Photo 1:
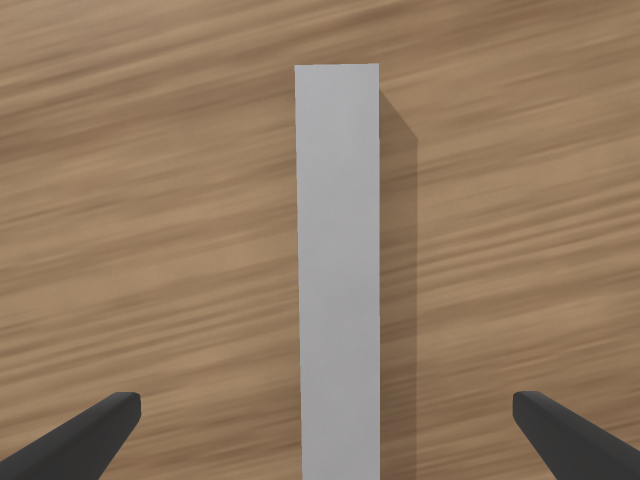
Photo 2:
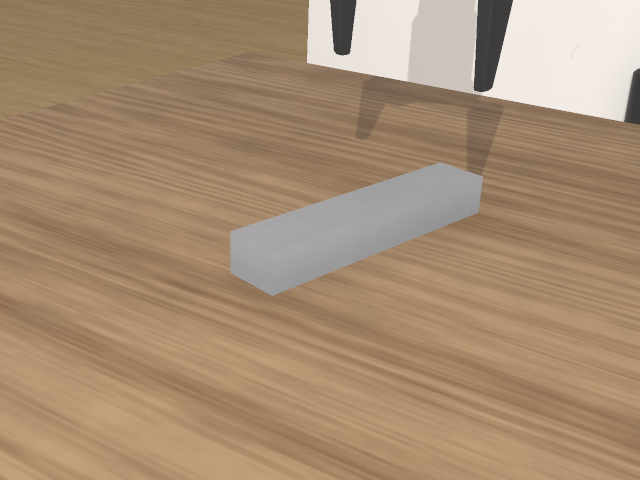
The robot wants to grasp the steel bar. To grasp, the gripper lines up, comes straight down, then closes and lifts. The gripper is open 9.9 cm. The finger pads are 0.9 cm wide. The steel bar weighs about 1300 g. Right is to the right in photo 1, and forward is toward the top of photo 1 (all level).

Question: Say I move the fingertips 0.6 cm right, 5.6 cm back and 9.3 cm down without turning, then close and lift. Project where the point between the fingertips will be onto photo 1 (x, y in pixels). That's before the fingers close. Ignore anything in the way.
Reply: (338, 429)

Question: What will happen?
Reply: It swings in the fingers, since they grip too far from its center of mass.

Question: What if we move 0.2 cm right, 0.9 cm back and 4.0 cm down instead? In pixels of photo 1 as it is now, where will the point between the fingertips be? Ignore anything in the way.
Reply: (330, 378)
